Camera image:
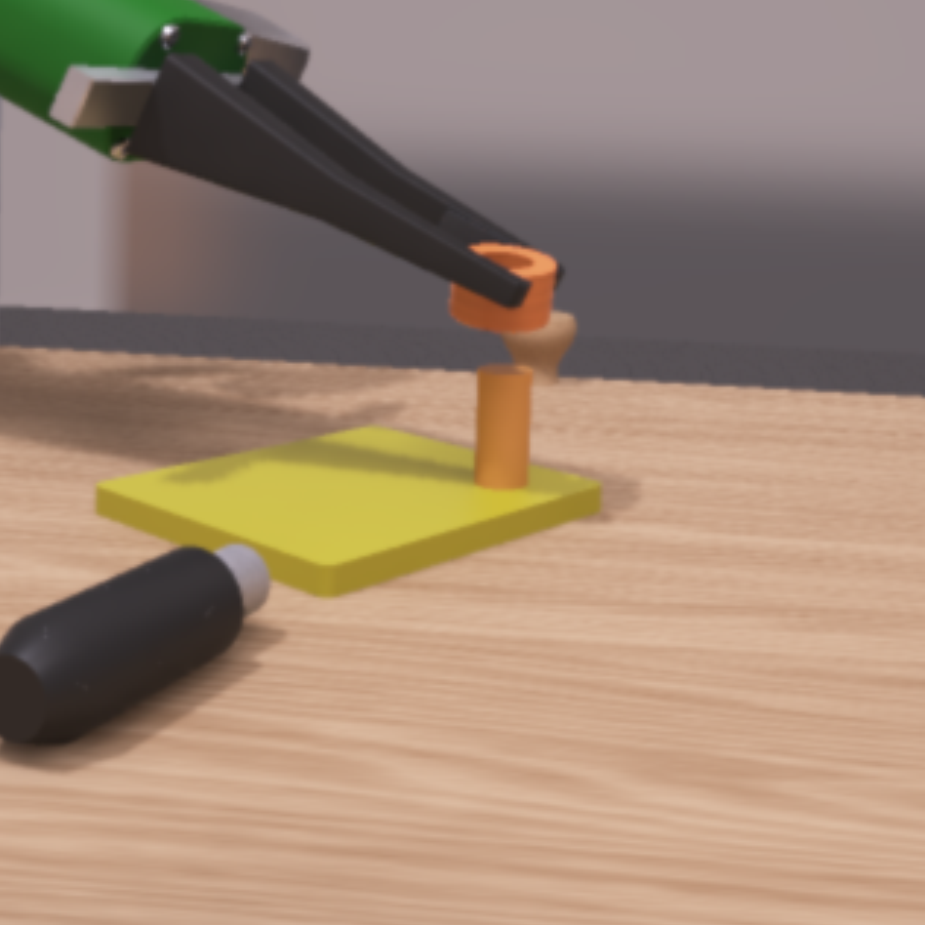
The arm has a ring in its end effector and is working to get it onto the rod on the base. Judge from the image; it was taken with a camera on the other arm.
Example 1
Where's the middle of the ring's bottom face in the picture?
(499, 315)
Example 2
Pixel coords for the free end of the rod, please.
(505, 369)
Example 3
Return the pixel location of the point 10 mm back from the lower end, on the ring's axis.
(504, 271)
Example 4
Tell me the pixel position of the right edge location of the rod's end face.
(532, 370)
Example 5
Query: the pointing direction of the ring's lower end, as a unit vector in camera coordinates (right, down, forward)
[-0.11, 0.97, 0.22]
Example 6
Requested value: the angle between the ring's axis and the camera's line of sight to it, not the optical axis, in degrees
71°
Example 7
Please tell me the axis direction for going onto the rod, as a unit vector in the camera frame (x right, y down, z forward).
[-0.04, 1.00, 0.05]
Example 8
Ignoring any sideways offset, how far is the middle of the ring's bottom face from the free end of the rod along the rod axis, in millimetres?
11.8 mm
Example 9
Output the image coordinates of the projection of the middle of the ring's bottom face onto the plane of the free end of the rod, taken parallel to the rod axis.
(497, 370)
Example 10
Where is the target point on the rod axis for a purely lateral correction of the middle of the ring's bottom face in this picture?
(507, 315)
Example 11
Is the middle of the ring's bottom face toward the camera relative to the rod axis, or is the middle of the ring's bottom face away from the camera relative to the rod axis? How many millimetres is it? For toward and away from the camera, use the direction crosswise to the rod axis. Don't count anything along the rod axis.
Hard to tell from this view: probably between 7.0 mm toward and 7.0 mm away. A closer look or another angle would help.
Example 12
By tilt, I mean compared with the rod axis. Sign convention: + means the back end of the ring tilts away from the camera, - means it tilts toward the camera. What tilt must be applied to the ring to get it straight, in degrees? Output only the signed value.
+10
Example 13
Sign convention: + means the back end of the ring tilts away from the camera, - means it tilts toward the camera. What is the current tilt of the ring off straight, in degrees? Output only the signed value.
-10
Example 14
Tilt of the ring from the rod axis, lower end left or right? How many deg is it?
left, 4°
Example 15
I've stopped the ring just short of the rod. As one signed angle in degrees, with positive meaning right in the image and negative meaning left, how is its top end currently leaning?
4°
